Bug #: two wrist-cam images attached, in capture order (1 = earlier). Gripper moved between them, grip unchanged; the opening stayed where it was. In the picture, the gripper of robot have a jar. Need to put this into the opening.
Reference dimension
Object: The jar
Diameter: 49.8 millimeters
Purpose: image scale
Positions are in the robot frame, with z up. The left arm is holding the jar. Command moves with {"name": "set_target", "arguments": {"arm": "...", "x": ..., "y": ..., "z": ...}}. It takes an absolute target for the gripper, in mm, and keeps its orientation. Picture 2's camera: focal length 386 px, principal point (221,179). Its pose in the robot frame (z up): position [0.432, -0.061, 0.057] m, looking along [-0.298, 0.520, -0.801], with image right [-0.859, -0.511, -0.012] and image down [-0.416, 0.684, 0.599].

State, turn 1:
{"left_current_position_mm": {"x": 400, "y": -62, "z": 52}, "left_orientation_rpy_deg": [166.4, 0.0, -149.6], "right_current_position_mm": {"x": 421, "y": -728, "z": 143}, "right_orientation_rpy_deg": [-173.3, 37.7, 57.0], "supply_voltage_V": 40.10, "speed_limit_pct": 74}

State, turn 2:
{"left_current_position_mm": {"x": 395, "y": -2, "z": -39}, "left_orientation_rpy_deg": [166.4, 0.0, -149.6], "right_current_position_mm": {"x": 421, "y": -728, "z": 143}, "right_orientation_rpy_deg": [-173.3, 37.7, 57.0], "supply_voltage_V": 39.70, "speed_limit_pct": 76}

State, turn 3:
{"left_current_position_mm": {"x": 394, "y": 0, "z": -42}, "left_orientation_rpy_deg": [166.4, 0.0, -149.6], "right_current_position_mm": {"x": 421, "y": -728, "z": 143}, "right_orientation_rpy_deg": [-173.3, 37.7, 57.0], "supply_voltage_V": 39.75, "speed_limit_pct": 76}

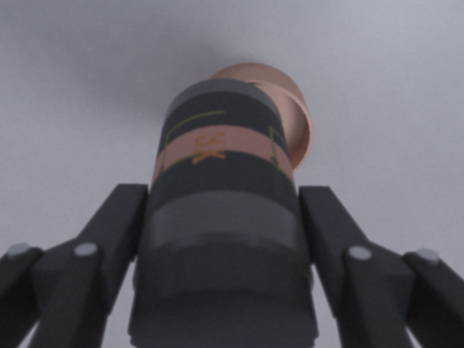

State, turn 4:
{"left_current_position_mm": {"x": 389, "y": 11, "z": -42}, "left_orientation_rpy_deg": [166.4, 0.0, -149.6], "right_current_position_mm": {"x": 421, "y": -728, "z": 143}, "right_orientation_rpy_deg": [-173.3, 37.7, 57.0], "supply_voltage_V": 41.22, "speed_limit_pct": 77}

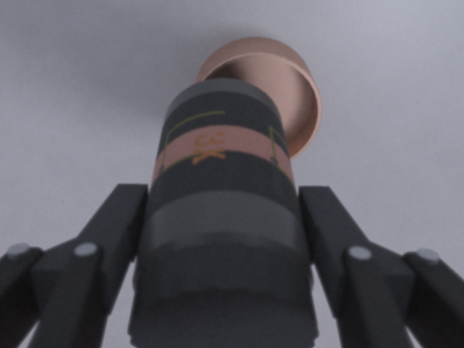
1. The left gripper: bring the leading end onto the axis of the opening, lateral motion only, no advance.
{"name": "set_target", "arguments": {"arm": "left", "x": 376, "y": 4, "z": -42}}
